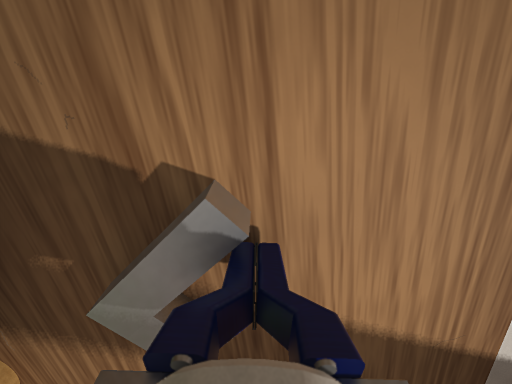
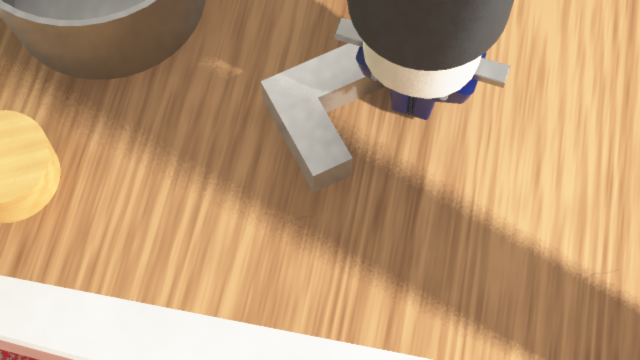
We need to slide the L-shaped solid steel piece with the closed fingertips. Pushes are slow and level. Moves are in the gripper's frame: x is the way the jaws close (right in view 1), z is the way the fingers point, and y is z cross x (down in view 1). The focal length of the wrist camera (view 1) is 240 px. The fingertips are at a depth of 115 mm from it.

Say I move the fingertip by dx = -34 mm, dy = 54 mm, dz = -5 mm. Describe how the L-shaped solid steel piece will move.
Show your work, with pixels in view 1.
The push goes from (256, 260) to (194, 336).
In view 1, it goes mostly down.
The center of mass is at (172, 286).
The push's line passes right of the center of mass.
Pushing down, right of the center of mass, turns it clockwise.
Answer: It slides, and turns clockwise by about 25° (seen from above).
